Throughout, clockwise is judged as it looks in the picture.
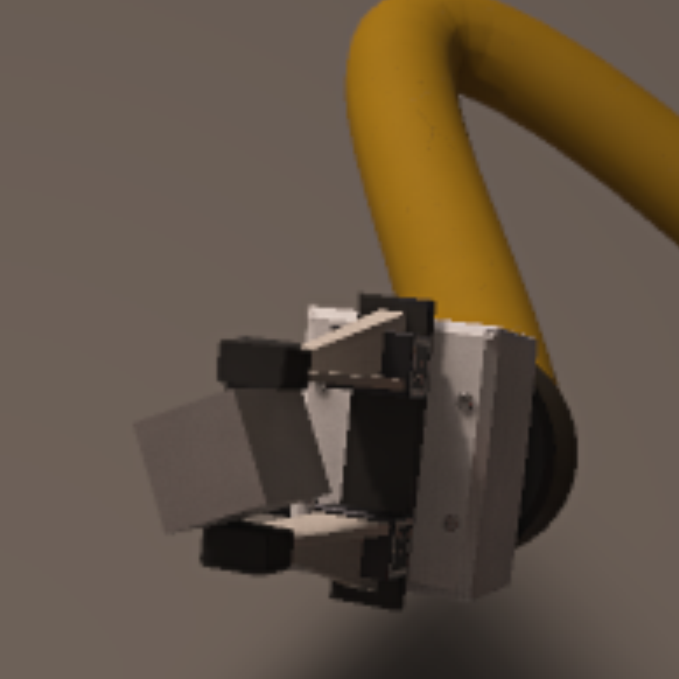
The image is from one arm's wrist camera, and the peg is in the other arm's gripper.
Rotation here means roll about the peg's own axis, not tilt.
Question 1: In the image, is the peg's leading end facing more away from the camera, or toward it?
Toward
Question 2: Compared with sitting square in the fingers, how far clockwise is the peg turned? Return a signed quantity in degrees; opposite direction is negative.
-23
